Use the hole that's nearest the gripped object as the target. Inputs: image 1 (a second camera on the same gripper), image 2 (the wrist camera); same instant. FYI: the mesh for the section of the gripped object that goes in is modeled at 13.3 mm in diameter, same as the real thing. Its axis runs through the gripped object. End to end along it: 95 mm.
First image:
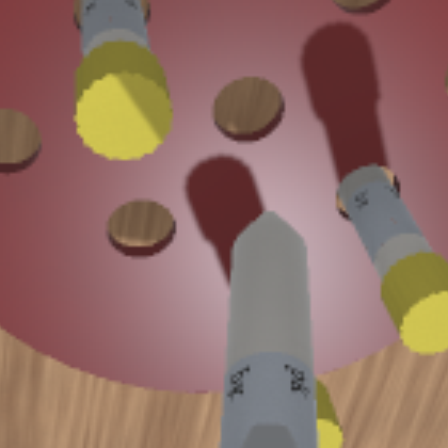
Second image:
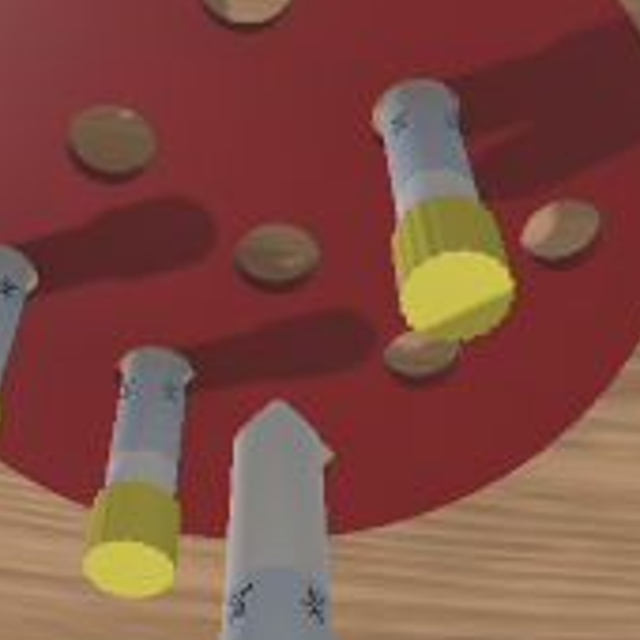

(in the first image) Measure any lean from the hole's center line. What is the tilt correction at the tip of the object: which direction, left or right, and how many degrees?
Left, 10°
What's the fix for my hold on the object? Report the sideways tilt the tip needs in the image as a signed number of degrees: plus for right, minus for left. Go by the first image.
-10°
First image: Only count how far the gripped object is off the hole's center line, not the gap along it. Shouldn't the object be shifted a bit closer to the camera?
No
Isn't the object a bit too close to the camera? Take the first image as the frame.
Yes
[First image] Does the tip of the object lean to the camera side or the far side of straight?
It leans to the far side, by 4°.
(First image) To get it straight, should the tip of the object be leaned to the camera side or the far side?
Lean it 4° to the camera side.
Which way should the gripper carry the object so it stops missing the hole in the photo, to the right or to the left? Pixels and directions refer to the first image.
It should carry it to the right.
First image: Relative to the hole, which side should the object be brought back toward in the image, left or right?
Right
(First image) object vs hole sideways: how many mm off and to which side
3.9 mm, left
